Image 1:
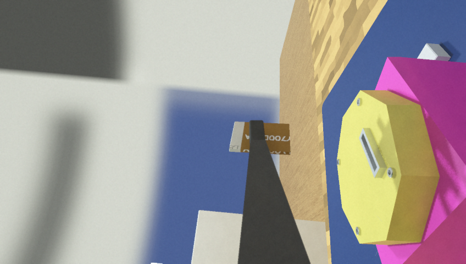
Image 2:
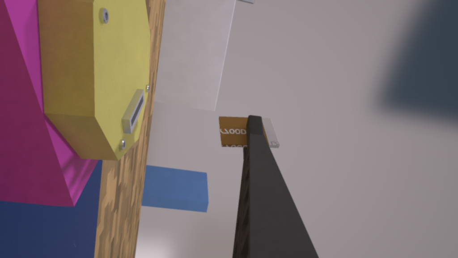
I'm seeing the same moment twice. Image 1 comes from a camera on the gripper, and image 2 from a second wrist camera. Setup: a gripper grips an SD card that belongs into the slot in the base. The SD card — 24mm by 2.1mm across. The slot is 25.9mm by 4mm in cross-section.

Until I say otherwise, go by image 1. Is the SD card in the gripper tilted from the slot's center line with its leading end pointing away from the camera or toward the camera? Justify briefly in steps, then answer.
If it were straight, the SD card would be seen about 83° from end-on
It's seen about 85° from end-on
Its back end leans 85 - 83 = 2° away from the camera, so its leading end points toward the camera
Answer: toward
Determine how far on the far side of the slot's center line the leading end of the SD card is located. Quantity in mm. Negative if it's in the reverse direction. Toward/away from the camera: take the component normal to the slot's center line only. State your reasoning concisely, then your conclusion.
Image 1: leading end at (289, 138), slot at (368, 151)
Image 2: leading end at (220, 130), slot at (137, 110)
Let g be the gap along the axis, d the offset away from image 1's camera, and s the offset downward in image 1
s ≈ -6.2 mm
In image 1 it looks 38.7 mm out along the axis: 0.93 g + 0.38 d + 0.01 s = 38.7
In image 2 it looks 7.9 mm across the axis (down is positive): -0.98 d - 0.2 s = 7.9
Solving: g = 44.5 mm, d = -6.8 mm
Answer: -6.8
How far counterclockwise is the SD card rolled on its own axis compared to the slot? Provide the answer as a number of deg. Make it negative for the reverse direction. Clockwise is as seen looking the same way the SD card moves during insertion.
4
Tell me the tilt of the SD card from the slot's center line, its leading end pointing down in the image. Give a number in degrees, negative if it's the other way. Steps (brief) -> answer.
Leading end at (289, 138)
30 mm back along its center line: (235, 135)
If it were straight, that would be at (235, 137)
The difference has a component of 1.6 px up in the image
At about 1.78 px/mm, that's 1.6 / 1.78 = 0.9 mm
Its back end leans asin(0.9 / 30) = 2° that way, so its leading end points down in the image
Answer: 2
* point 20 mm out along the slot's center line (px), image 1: (331, 150)
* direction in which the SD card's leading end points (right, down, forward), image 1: [0.99, 0.05, -0.13]
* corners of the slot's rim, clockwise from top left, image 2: (143, 94), (143, 100), (131, 127), (131, 120)
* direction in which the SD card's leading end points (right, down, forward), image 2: [-0.99, -0.03, -0.14]
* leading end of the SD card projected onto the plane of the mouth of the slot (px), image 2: (138, 124)
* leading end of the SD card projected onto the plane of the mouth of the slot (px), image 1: (373, 140)
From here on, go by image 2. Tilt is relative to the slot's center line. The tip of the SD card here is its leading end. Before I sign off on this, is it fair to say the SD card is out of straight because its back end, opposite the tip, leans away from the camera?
Yes
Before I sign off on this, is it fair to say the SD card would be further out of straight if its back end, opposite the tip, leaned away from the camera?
Yes
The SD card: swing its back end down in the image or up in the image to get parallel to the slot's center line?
down
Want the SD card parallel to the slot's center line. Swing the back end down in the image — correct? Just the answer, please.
yes
